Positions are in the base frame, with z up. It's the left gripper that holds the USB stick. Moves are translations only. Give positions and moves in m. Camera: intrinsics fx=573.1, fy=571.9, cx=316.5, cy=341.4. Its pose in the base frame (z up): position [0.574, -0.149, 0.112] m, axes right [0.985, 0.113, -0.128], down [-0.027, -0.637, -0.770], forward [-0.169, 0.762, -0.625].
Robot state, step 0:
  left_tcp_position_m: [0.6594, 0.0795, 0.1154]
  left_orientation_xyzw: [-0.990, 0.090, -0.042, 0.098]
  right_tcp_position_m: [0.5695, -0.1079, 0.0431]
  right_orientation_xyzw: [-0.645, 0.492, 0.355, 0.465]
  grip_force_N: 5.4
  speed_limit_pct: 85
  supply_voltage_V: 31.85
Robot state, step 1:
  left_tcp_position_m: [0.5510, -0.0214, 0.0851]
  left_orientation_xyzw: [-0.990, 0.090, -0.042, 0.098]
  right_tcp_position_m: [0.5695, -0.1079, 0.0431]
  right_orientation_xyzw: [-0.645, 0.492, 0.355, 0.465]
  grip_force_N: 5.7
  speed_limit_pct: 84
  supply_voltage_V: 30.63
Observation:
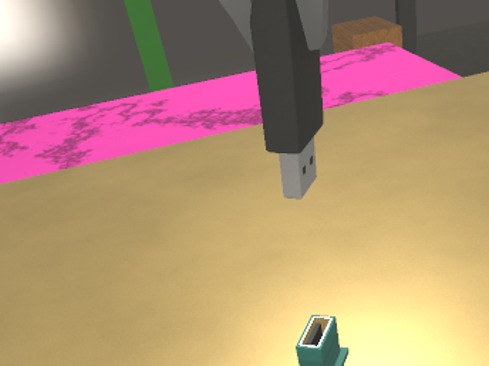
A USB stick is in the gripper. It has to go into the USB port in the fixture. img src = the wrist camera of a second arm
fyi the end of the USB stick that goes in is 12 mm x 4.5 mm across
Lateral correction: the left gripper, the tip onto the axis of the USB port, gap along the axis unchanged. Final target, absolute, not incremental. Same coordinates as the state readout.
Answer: [0.5500, -0.0258, 0.0851]

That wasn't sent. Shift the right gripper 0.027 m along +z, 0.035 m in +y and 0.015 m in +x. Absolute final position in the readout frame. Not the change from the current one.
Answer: [0.5845, -0.0729, 0.0701]
